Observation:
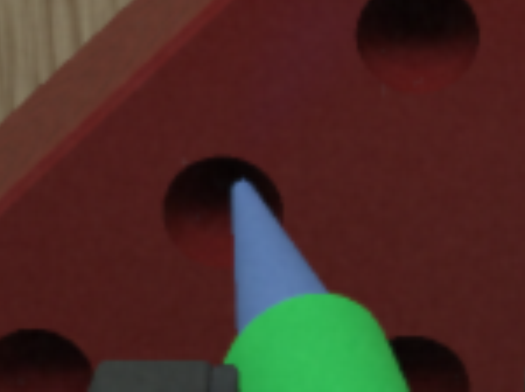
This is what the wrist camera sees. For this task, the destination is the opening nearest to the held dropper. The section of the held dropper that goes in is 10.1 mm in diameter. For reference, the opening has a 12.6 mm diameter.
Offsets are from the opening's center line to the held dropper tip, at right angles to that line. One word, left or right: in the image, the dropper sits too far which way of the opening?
right
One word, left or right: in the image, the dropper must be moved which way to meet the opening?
left
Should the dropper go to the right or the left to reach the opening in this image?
The left
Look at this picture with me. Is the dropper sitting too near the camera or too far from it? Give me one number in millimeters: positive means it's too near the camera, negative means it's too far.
+5 mm
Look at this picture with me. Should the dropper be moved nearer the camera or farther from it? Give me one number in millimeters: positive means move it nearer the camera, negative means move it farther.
-5 mm
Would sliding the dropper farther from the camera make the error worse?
No
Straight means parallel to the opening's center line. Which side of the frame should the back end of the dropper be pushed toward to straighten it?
Left
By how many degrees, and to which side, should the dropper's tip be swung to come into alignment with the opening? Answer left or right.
15 degrees, right
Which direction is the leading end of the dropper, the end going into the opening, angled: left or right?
left
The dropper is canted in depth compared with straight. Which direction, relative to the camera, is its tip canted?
Away from the camera
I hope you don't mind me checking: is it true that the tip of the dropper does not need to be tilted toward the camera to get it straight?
No
